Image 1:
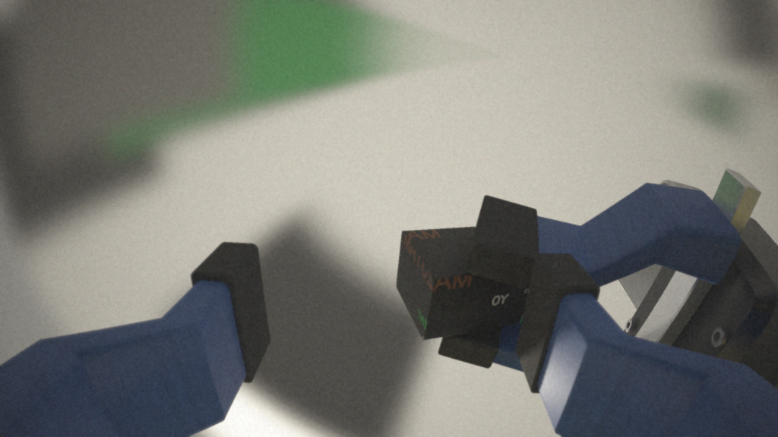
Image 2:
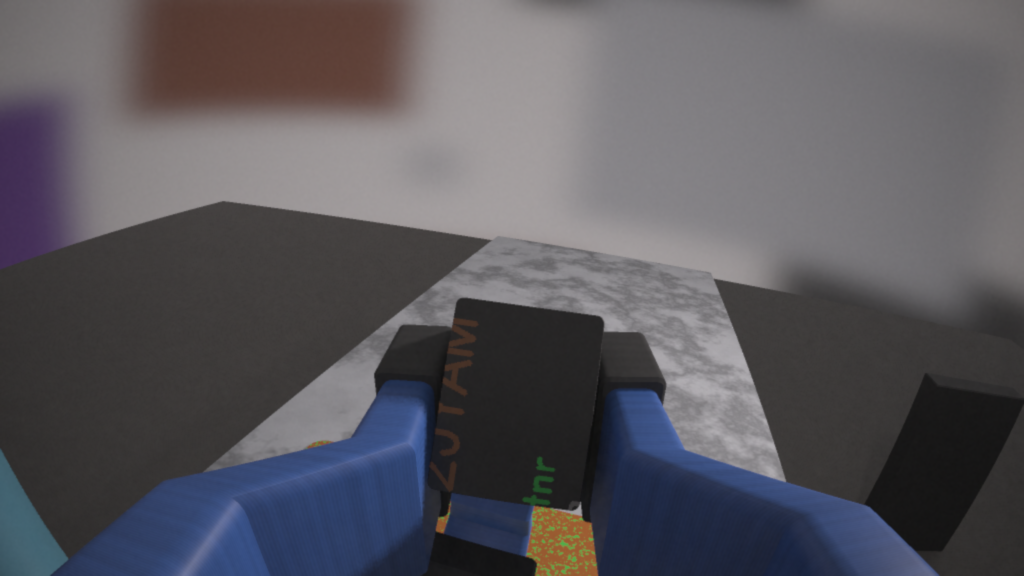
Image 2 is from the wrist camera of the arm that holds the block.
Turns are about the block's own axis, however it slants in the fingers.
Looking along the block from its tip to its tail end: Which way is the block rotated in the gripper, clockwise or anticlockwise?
anticlockwise

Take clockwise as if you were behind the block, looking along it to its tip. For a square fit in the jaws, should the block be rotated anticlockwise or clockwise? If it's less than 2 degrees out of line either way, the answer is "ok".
anticlockwise
